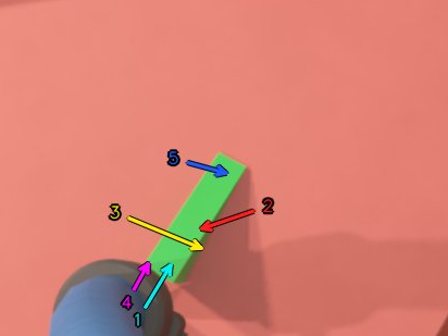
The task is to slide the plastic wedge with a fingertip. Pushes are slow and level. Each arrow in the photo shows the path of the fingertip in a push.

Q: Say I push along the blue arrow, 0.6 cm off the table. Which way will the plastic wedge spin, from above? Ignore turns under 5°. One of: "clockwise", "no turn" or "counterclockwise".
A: clockwise

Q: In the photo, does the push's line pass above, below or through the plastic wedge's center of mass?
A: Above it

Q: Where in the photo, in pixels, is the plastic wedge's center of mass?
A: (188, 232)

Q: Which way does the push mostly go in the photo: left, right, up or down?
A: right

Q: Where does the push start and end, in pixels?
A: From (188, 162) to (225, 173)
